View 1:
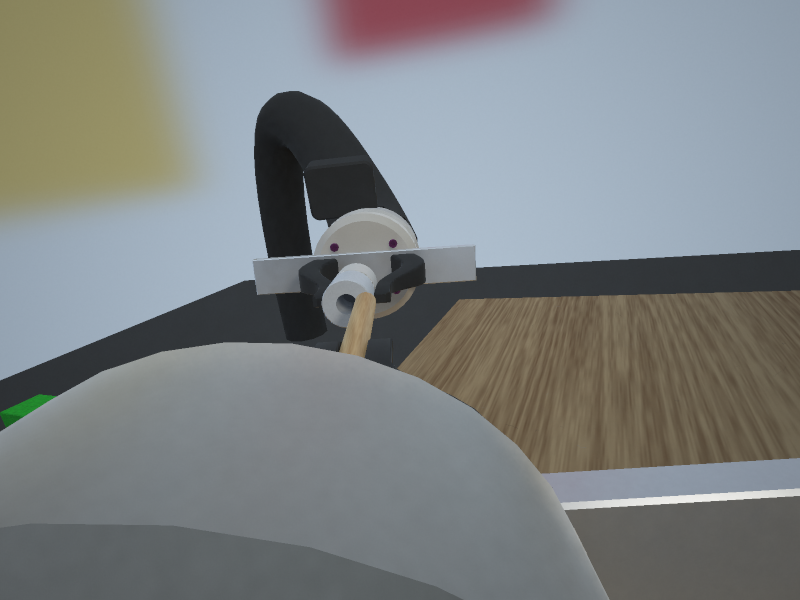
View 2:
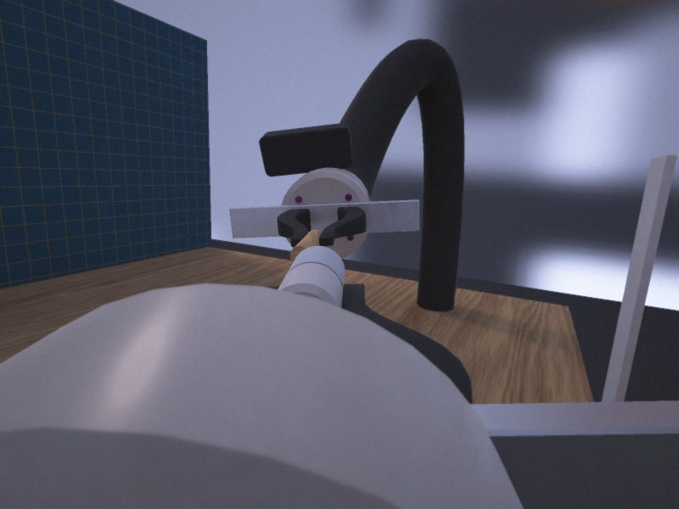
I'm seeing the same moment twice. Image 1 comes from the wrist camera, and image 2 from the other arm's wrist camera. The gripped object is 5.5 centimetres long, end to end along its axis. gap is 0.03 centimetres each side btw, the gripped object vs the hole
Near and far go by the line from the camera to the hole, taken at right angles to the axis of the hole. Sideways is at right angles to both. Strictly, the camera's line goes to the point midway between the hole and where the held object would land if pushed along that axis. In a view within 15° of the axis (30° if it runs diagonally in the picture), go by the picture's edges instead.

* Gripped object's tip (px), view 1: [365, 302]
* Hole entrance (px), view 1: [346, 304]
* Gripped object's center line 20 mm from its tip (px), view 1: [361, 321]
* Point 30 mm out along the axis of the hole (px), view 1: [335, 326]
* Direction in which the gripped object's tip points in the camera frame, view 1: [-0.01, -0.30, 0.95]
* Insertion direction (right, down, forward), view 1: [-0.01, -0.23, 0.97]
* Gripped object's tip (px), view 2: [299, 255]
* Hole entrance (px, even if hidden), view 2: [318, 271]
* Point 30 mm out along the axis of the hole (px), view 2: [325, 250]
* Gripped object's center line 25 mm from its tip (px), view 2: [307, 245]
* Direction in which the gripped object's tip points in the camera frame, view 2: [-0.04, 0.18, -0.98]
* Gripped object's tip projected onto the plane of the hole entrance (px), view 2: [294, 263]
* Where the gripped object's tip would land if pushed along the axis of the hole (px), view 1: [368, 294]
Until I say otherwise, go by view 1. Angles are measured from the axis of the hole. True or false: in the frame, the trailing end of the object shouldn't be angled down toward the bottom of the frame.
True
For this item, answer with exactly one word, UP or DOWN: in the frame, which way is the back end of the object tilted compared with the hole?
DOWN
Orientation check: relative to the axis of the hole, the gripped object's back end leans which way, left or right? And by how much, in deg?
0°
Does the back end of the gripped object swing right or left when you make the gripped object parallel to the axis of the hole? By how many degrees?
0°
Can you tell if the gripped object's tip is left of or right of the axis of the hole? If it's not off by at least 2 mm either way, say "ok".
Right
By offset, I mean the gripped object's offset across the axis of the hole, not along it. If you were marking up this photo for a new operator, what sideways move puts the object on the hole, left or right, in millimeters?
Left, 8.3 mm
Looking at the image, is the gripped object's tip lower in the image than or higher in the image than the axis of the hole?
Higher
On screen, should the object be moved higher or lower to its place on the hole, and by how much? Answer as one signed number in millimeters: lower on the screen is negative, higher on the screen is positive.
-3.6 mm
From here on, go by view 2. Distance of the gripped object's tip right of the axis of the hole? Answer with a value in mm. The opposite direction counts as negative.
-9.0
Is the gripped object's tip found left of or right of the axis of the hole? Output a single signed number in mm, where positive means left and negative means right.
9.0
